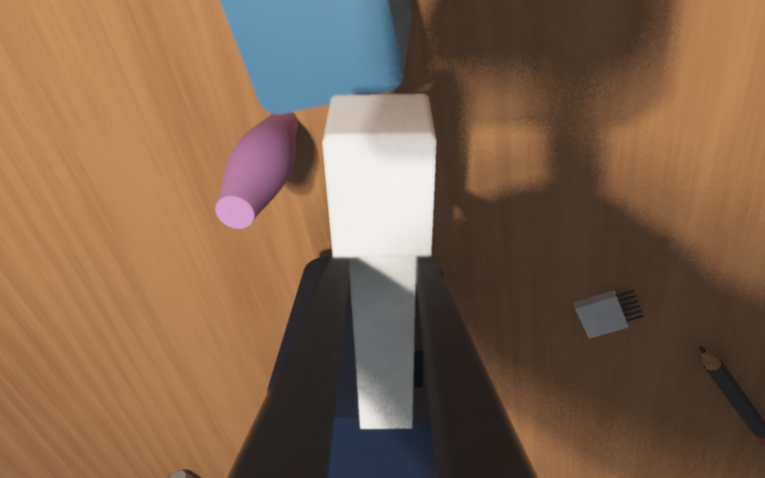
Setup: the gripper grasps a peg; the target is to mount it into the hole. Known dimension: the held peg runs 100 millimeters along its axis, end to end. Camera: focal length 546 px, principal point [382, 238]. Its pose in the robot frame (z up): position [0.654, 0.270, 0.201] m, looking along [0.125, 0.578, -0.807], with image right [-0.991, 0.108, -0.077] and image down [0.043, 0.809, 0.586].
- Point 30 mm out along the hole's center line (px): [402, 302]
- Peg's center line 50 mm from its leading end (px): [383, 290]

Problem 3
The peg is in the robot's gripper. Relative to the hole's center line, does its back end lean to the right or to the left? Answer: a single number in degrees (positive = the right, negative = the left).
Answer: -1

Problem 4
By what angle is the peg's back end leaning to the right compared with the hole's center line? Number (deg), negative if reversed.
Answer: -1

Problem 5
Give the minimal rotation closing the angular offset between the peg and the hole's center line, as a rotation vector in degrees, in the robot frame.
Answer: [1, 0, -1]

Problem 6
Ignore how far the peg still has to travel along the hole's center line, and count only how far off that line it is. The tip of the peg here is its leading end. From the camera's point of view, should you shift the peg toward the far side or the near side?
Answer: The far side

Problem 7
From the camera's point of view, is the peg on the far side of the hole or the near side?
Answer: The near side

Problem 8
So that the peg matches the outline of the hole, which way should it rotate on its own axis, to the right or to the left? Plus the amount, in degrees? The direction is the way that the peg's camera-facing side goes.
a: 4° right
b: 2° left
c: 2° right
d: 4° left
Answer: d

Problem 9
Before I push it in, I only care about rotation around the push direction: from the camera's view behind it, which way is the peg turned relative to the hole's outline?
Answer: Counterclockwise
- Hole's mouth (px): [400, 366]
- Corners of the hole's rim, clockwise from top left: [378, 347], [423, 350], [423, 386], [374, 383]
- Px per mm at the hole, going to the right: 2.9
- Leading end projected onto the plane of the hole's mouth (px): [386, 407]

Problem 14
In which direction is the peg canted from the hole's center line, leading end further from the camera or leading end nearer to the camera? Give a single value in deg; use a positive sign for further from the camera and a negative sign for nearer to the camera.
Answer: 0

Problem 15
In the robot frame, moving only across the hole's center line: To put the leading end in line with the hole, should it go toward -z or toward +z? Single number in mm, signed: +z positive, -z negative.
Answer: -17.4
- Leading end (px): [386, 406]

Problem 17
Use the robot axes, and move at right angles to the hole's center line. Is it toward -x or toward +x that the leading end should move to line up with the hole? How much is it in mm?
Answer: -x, 3.6 mm
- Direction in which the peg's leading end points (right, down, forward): [0.02, 0.80, 0.59]
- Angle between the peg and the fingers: 78°
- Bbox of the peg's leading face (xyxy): [360, 386, 412, 428]
